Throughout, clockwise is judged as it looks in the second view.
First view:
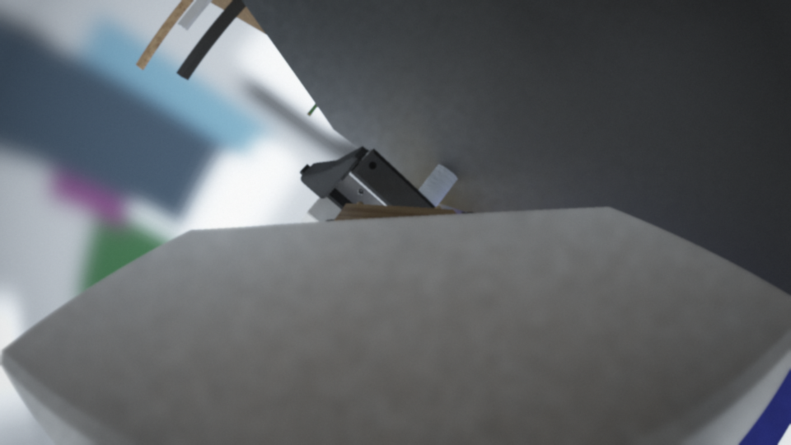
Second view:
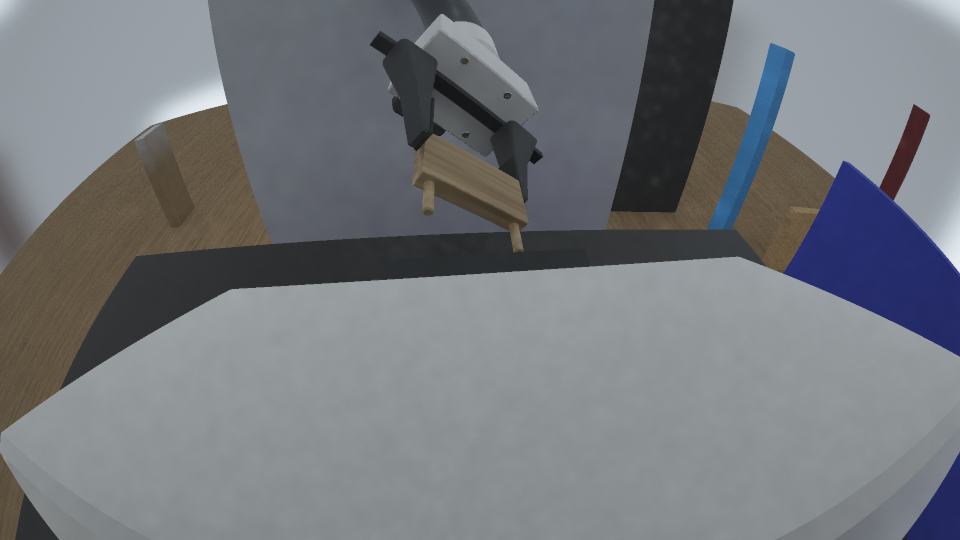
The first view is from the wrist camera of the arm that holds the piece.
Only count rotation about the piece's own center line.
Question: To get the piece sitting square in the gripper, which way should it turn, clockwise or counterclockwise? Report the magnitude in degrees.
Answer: clockwise, 7 degrees
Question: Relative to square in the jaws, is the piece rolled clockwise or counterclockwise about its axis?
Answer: counterclockwise
